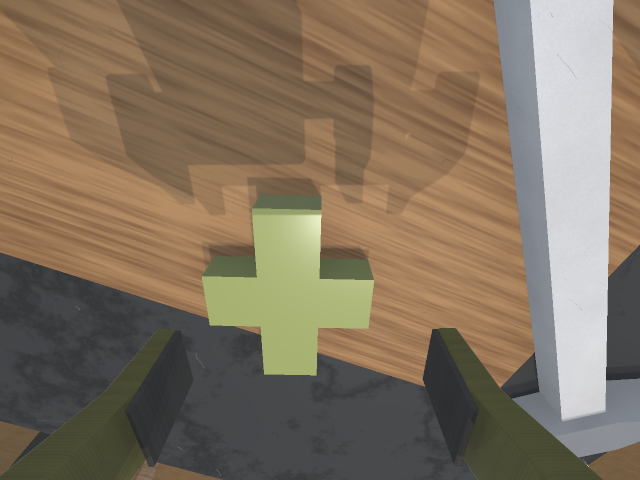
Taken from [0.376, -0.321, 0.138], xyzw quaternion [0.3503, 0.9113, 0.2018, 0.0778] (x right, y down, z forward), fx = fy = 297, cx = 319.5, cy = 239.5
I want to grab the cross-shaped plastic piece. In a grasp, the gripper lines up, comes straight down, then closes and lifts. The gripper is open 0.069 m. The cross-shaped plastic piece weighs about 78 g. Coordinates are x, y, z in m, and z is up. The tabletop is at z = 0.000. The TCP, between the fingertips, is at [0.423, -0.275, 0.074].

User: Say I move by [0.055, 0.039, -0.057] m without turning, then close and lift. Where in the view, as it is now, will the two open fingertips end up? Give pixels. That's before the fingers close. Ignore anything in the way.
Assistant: [224, 363] and [348, 362]

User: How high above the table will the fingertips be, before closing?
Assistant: 0.017 m

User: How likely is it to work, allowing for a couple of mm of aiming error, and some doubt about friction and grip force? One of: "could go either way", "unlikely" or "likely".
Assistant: likely

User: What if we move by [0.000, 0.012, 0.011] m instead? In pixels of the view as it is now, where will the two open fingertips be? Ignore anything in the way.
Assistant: [208, 414] and [466, 413]

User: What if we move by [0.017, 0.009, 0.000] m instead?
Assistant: [176, 397] and [394, 396]

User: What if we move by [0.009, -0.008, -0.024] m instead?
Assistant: [181, 306] and [371, 305]

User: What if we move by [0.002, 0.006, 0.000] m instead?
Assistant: [198, 370] and [430, 369]

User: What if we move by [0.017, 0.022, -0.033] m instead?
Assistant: [236, 344] and [397, 343]

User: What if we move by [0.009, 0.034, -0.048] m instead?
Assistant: [273, 326] and [417, 325]
